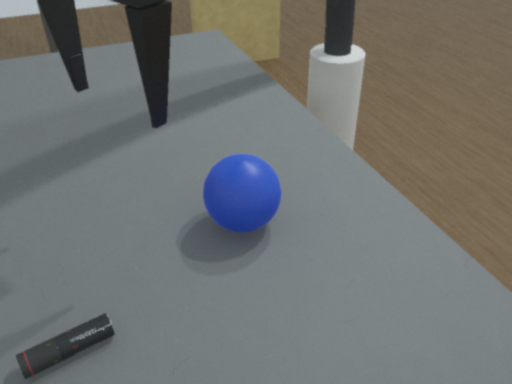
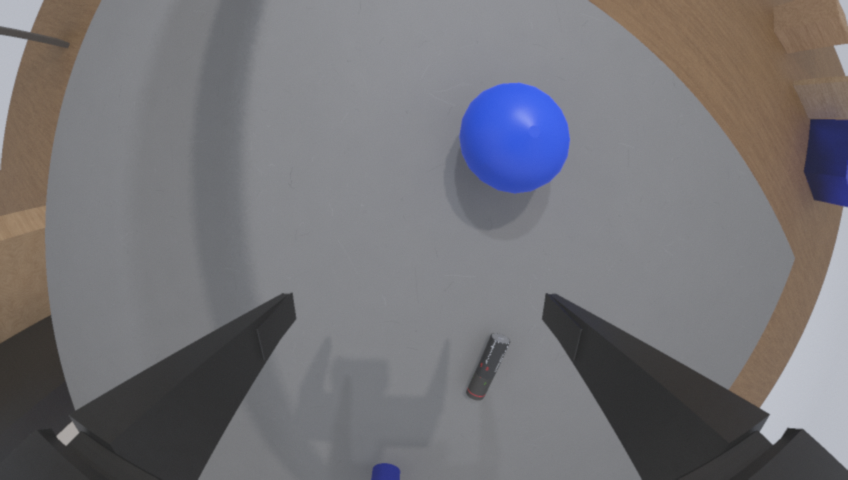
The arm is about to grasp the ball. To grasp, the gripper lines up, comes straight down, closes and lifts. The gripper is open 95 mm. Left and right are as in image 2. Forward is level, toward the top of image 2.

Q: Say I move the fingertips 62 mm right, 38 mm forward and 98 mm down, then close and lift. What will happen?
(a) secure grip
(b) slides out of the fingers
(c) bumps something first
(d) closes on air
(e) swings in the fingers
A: b

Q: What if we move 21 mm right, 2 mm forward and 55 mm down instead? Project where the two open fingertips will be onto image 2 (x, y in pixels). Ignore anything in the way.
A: (369, 261) and (542, 260)

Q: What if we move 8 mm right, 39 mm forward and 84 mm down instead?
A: (354, 189) and (509, 190)
